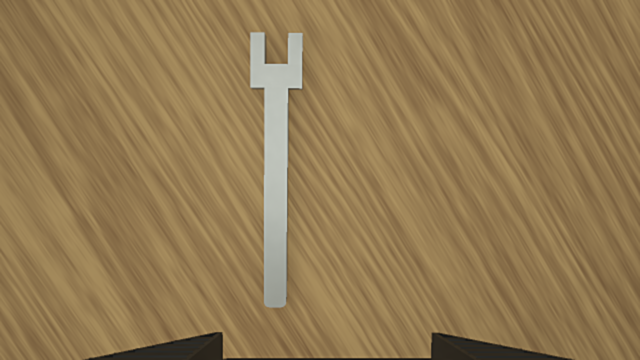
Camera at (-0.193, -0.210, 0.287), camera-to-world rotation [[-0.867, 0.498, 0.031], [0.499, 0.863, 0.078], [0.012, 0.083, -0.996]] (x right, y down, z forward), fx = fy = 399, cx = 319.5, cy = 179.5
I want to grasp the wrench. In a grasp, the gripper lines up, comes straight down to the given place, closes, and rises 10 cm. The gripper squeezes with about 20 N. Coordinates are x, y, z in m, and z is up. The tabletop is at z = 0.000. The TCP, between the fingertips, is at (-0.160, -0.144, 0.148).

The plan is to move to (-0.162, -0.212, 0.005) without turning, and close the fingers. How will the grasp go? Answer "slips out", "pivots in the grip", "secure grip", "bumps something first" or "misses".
secure grip
